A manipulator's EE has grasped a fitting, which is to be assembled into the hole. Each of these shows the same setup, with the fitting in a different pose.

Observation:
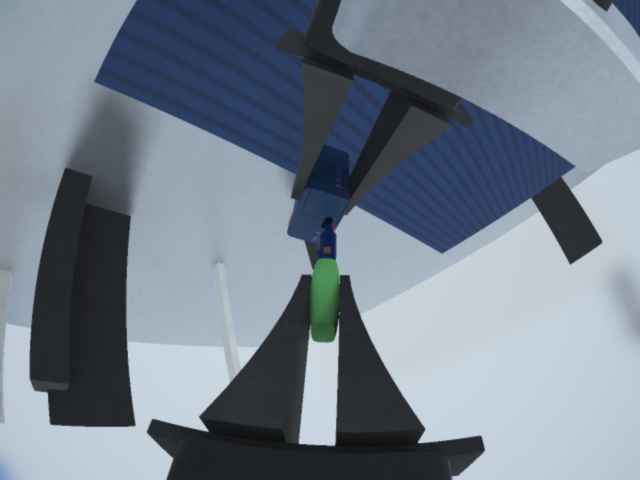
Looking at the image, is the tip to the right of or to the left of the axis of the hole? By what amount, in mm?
Right, 1.4 mm

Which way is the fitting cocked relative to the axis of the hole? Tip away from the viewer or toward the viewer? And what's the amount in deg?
Away, 6°

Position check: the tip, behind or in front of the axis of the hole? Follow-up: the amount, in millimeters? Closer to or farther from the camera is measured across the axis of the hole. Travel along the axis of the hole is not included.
Behind, 0.4 mm

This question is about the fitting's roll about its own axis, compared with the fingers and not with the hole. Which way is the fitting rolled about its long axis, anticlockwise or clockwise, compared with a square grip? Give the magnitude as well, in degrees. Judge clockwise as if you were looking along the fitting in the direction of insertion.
0°

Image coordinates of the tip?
(329, 229)

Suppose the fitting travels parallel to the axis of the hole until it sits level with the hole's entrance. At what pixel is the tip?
(329, 223)

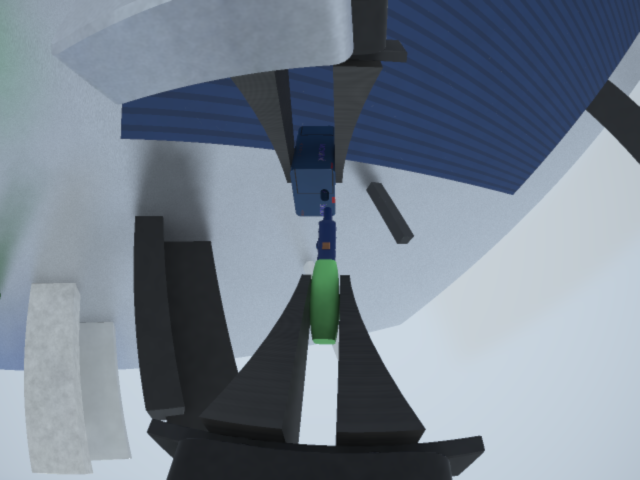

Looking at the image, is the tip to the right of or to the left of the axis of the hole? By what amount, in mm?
Right, 2.5 mm

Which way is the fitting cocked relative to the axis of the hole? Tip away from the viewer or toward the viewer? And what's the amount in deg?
Toward, 11°

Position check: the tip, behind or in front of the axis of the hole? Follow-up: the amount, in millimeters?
In front, 13.5 mm

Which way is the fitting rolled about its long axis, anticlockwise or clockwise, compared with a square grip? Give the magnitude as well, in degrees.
Anticlockwise, 2°

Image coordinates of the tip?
(328, 211)

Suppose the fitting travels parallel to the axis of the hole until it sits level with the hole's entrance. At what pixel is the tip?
(329, 179)

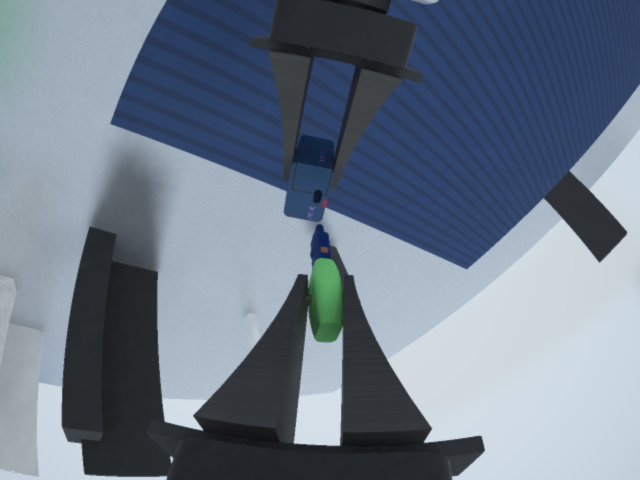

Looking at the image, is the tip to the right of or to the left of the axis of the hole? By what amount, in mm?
Right, 2.7 mm

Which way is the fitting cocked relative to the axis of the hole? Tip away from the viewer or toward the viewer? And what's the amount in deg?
Toward, 1°

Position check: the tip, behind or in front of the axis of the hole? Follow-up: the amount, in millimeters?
Behind, 5.3 mm

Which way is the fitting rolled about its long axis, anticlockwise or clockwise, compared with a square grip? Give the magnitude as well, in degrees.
Clockwise, 14°

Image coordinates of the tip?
(318, 230)

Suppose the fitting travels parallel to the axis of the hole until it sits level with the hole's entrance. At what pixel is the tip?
(320, 203)

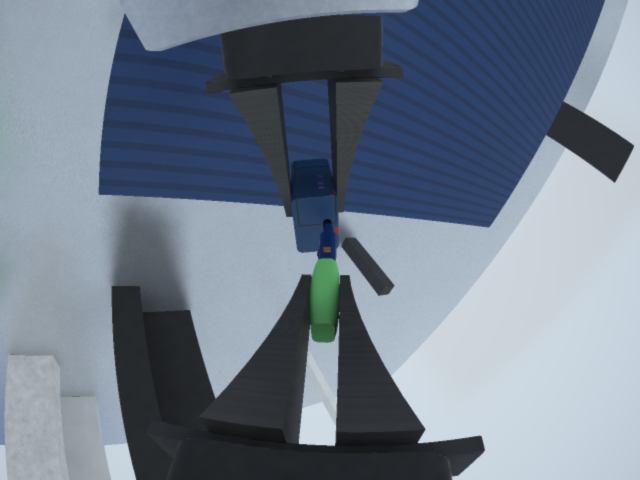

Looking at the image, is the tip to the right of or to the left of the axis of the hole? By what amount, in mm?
Right, 0.5 mm

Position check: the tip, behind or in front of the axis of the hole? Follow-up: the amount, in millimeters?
In front, 2.7 mm

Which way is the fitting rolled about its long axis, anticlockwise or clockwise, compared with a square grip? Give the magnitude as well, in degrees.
0°

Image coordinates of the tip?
(329, 229)

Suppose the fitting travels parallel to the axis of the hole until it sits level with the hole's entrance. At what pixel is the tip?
(327, 222)

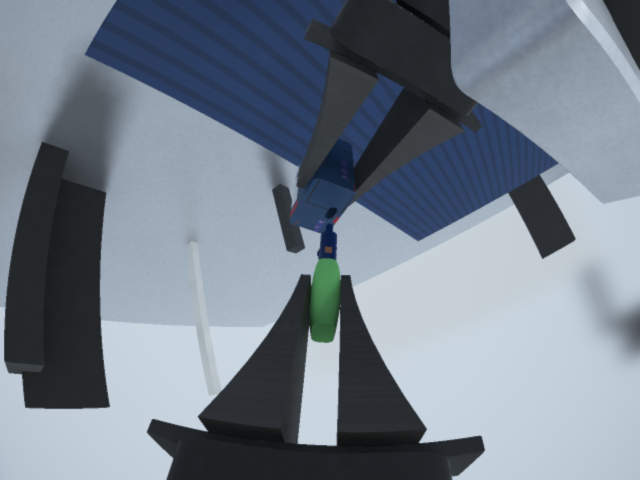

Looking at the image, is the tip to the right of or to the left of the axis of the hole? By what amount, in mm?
Left, 1.0 mm

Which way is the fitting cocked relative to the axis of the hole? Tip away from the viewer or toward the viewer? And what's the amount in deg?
Away, 10°

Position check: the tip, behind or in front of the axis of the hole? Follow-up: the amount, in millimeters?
Behind, 1.9 mm

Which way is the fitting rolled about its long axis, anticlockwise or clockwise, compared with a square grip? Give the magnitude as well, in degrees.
Clockwise, 6°

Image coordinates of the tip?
(329, 229)

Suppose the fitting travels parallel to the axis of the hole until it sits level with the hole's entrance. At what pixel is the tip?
(329, 215)

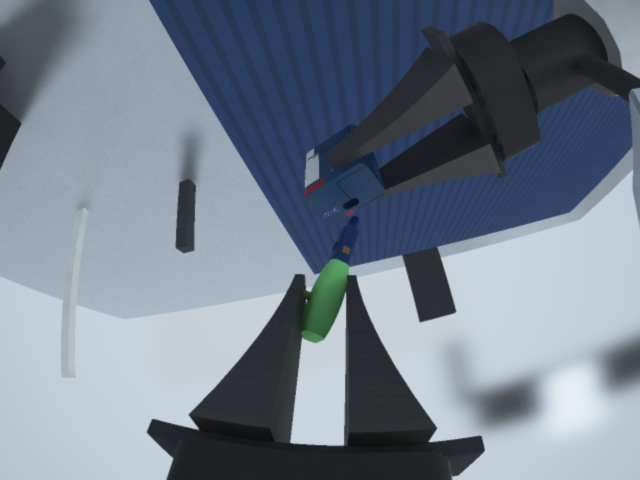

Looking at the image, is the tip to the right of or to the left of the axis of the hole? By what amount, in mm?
Right, 0.2 mm

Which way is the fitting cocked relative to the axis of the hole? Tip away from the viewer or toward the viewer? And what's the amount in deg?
Toward, 6°

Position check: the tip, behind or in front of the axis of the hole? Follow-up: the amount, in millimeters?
Behind, 2.5 mm

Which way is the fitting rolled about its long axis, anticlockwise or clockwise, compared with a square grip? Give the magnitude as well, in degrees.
Clockwise, 23°

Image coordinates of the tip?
(353, 220)

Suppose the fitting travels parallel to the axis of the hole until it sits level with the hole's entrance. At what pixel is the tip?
(351, 207)

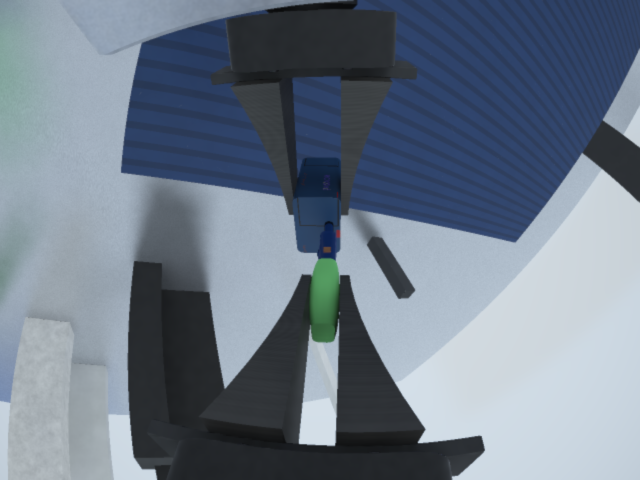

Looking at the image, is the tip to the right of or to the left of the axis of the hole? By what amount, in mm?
0.0 mm

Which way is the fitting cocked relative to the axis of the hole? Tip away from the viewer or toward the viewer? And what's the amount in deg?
0°

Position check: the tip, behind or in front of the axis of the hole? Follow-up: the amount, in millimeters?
0.0 mm

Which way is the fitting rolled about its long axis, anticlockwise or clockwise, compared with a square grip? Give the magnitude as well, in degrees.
0°

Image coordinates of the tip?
(329, 229)

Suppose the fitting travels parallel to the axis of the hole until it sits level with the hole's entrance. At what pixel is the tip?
(329, 228)

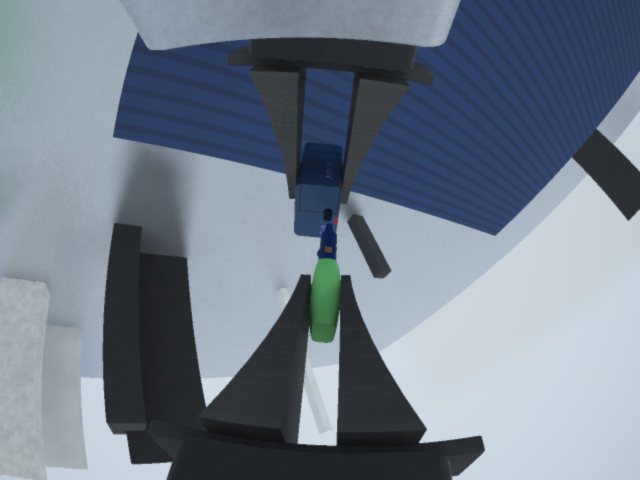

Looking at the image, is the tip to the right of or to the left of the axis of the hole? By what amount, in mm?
Right, 1.4 mm

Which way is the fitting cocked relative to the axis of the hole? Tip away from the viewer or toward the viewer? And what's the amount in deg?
Away, 5°

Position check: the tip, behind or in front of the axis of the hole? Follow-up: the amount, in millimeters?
Behind, 1.6 mm

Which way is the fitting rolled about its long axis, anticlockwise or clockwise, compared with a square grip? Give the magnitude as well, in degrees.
Clockwise, 6°

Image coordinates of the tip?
(329, 229)

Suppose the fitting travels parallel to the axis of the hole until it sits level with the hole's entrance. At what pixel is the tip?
(329, 217)
